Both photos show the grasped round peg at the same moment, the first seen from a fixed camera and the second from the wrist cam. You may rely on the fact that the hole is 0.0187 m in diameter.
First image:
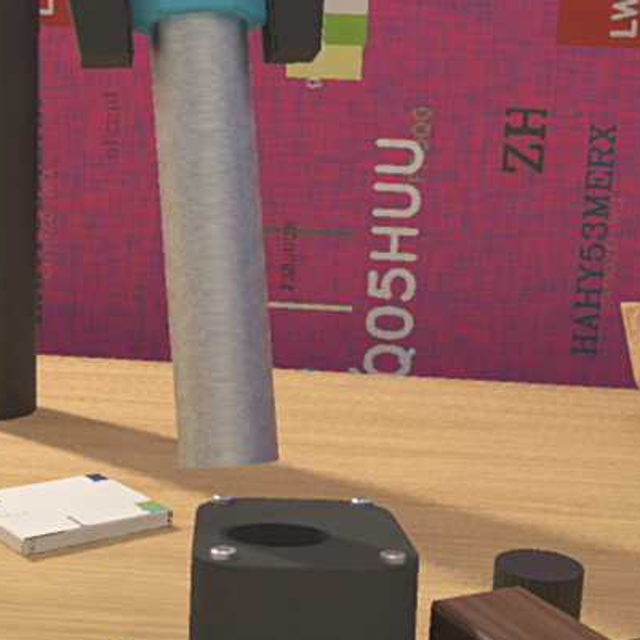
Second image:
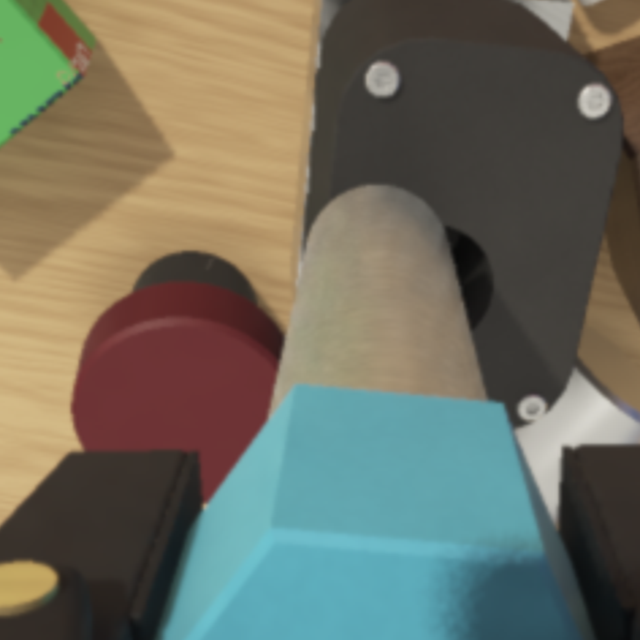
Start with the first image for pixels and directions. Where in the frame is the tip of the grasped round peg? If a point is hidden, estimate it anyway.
[229, 463]
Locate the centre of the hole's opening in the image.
[278, 534]
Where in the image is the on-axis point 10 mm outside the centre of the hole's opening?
[280, 479]
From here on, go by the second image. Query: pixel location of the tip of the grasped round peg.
[377, 258]
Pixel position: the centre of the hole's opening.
[428, 288]
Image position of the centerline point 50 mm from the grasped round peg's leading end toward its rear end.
[379, 390]
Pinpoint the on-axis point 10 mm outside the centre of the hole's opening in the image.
[437, 316]
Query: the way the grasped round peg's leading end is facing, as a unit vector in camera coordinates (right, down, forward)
[0.00, -0.43, 0.90]
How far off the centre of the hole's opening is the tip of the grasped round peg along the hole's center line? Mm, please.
11.3 mm
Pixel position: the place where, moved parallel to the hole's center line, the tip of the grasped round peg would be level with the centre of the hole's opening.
[369, 228]
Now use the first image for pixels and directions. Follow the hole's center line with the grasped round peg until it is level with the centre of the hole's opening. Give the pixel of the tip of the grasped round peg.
[227, 523]
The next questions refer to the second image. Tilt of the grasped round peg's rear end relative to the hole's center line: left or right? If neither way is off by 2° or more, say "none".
Left
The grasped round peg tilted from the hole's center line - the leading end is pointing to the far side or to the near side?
Far side
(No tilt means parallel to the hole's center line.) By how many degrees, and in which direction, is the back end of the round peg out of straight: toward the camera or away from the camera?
8.0°, toward the camera
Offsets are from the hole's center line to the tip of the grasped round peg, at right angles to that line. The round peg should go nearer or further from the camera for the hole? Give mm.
Further, 11.0 mm.
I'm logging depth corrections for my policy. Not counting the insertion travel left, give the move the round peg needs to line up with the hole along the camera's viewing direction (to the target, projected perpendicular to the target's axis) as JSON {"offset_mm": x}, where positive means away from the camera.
{"offset_mm": 11.0}
